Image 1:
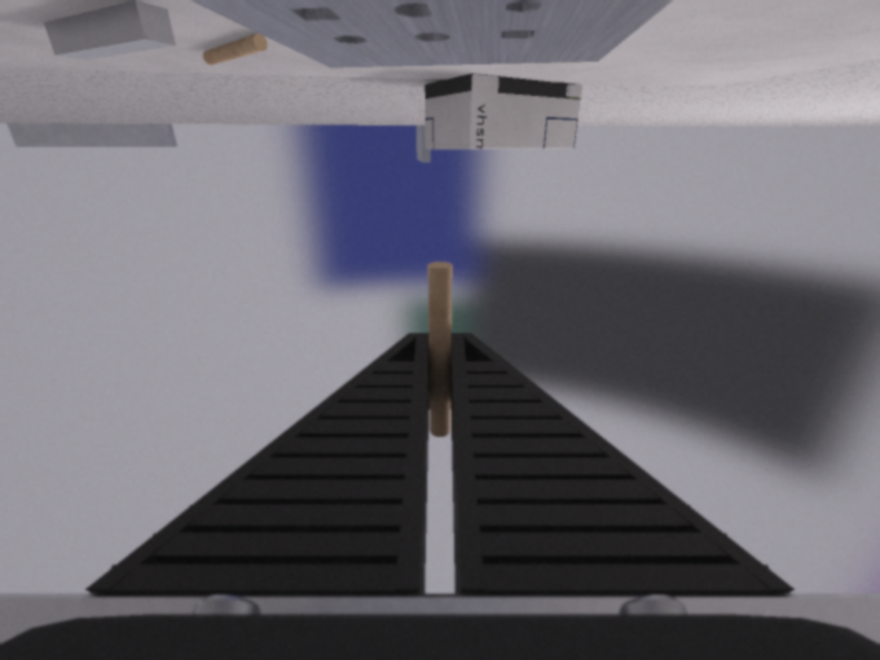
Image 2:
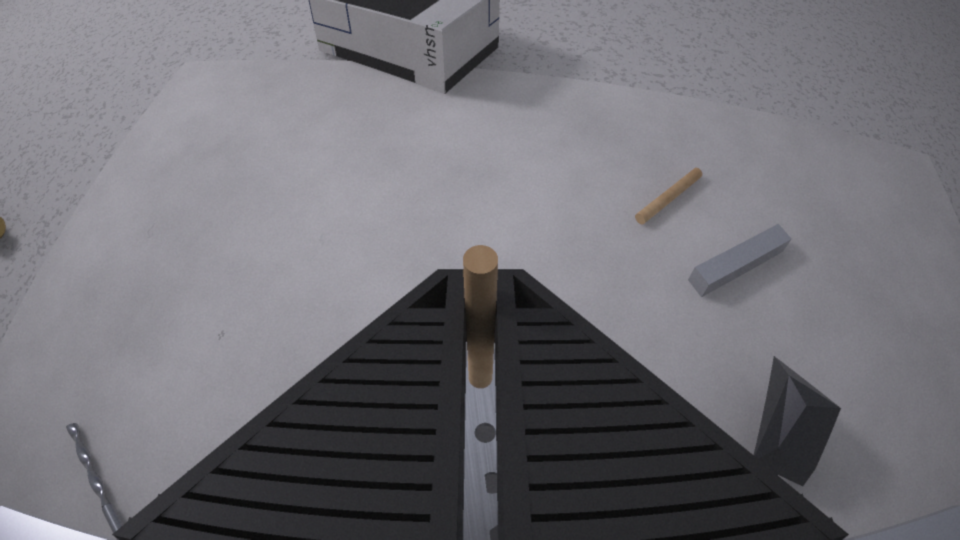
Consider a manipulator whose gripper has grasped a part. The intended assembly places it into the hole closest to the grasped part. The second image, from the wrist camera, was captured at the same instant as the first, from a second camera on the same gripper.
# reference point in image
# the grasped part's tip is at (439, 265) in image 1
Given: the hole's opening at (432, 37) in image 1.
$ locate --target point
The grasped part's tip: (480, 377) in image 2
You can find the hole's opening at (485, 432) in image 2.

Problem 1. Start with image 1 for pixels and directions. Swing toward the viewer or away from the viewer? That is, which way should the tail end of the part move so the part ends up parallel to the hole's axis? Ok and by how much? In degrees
0°

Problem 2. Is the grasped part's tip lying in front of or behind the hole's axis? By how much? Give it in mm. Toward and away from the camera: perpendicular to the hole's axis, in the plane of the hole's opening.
0 mm

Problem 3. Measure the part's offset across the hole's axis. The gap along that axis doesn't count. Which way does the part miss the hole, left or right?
right
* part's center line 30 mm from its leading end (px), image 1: (439, 400)
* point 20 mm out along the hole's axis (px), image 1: (433, 181)
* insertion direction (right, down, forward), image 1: [0.00, -0.91, -0.42]
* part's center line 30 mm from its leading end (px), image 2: (480, 293)
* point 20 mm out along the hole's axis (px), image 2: (486, 404)
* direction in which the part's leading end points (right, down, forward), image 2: [0.00, 0.57, 0.82]
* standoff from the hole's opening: 35 mm
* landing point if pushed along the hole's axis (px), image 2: (480, 432)
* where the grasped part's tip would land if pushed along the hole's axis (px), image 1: (439, 37)
